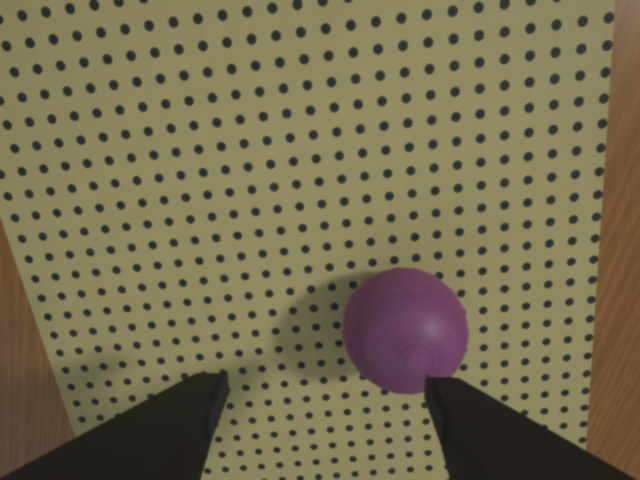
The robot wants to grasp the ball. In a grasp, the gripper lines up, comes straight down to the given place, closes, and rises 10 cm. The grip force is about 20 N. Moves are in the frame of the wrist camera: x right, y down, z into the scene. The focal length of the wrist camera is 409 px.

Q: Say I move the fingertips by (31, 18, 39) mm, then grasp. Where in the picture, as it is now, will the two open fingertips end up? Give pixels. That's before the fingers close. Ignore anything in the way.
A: (340, 393) and (484, 396)

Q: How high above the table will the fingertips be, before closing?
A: 28 mm

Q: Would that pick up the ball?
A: No
